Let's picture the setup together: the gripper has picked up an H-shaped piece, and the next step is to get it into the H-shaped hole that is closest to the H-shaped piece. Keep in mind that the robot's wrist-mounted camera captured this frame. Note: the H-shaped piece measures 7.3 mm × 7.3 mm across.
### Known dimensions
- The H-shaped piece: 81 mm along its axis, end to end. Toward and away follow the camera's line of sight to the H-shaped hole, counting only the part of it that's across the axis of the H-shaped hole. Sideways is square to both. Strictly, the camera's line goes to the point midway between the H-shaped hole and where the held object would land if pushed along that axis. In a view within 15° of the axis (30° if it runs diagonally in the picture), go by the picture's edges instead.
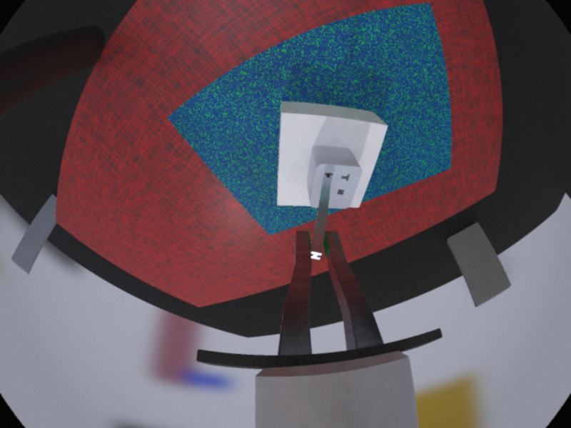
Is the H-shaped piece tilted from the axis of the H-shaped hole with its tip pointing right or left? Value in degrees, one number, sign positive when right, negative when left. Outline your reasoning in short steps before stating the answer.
Tip at [326, 180]
50 mm back along its center line: [321, 220]
If it were straight, that would be at [338, 221]
The difference has a component of 16.0 px left
At about 1.37 px/mm, that's 16.0 / 1.37 = 11.7 mm
Its rear end leans asin(11.7 / 50) = 14° that way, so its tip points right
Answer: 14

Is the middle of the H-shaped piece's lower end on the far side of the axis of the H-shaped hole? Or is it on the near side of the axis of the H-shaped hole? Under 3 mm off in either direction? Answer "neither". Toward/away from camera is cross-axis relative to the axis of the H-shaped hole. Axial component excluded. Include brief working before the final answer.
Tip at [326, 180], H-shaped hole at [328, 176]
Gap along the axis ≈ 3.4 mm
Pushed straight in, it lands at [326, 178]
Its miss has a component of 1.1 px to the far side
Scale that way ≈ 0.87 px/mm
Offset = 1.1 / 0.87 = 1.3 mm
Answer: neither

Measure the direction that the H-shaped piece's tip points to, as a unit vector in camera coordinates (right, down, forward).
[0.23, -0.69, 0.68]
